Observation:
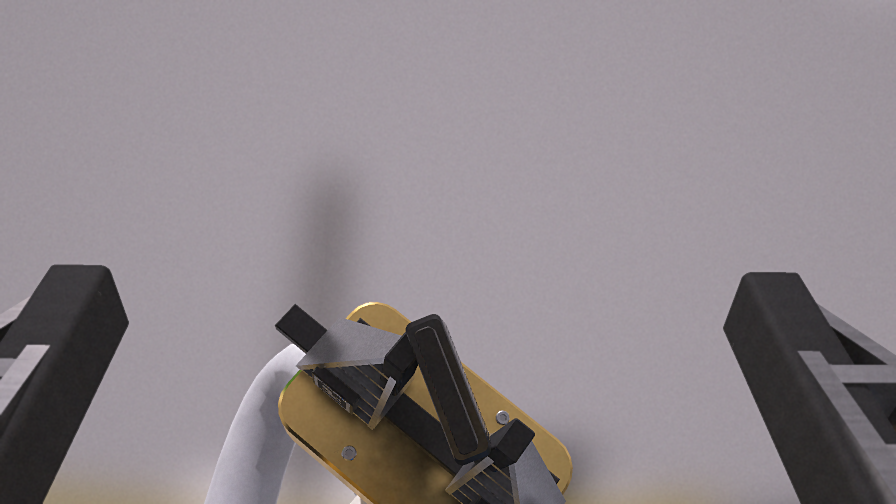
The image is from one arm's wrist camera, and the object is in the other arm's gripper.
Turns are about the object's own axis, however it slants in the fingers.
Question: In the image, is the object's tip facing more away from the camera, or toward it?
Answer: toward
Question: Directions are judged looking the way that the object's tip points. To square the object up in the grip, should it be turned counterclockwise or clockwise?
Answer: clockwise
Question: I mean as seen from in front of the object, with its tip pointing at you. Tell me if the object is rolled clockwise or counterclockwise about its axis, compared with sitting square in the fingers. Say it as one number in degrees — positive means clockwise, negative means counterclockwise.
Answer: 30
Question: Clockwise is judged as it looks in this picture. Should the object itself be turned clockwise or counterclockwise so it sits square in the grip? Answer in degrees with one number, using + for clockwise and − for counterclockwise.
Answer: -30
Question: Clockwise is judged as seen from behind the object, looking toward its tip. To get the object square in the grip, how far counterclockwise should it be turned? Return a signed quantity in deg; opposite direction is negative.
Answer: -30
